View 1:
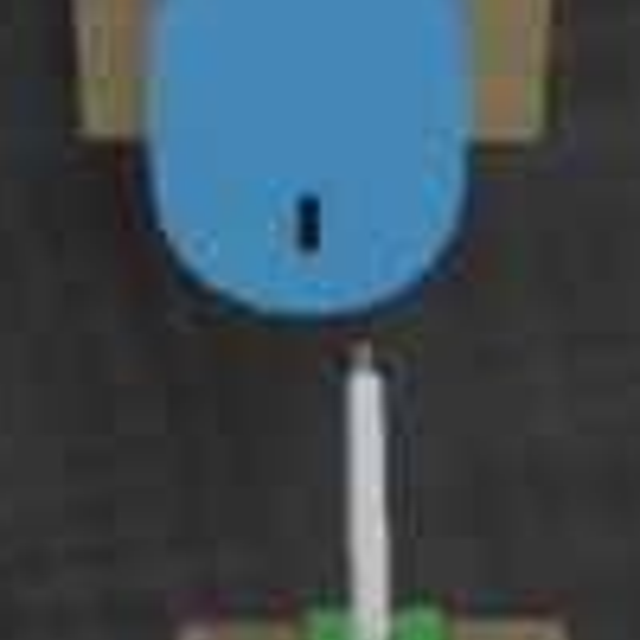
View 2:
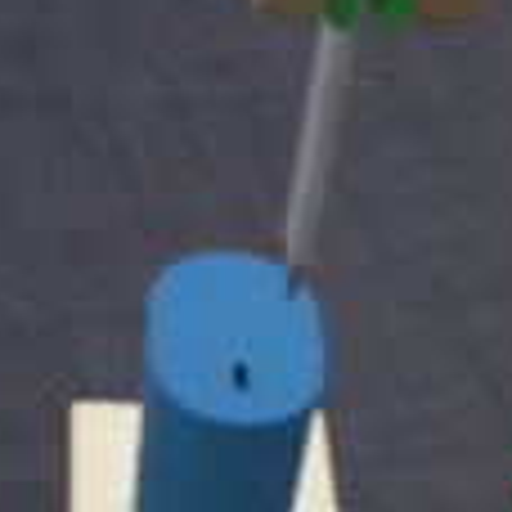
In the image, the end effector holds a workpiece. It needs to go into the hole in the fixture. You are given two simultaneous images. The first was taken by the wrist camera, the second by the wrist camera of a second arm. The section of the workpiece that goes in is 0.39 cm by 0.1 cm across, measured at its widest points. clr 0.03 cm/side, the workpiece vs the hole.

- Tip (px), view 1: [363, 352]
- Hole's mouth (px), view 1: [308, 222]
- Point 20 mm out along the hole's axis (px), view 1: [306, 399]
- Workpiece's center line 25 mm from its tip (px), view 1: [369, 600]
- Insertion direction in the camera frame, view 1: [0.01, -0.67, 0.74]
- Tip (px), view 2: [287, 296]
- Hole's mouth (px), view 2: [241, 377]
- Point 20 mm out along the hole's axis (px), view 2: [262, 244]
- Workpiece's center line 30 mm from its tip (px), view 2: [332, 58]
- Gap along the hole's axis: 13.6 mm
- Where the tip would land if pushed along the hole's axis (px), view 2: [271, 384]
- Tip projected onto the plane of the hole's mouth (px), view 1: [362, 235]
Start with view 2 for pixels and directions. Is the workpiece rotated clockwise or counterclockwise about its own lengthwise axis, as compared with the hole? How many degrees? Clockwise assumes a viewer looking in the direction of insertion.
Hard to tell from this view: probably between 10° clockwise and 20° counterclockwise. I'd look again from closer, or from another side.
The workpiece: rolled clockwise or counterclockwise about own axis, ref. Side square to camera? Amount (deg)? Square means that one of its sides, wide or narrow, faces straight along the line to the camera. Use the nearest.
Unclear from this view: somewhere between 22° clockwise and 22° counterclockwise. A closer look or another angle would help.
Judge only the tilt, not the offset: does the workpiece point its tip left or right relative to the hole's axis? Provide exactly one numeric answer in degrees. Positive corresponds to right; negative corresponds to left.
0
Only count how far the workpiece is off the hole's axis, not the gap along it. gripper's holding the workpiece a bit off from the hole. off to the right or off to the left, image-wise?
to the right
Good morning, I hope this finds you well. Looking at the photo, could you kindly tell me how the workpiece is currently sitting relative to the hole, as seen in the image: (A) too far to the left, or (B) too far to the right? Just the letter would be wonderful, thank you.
B
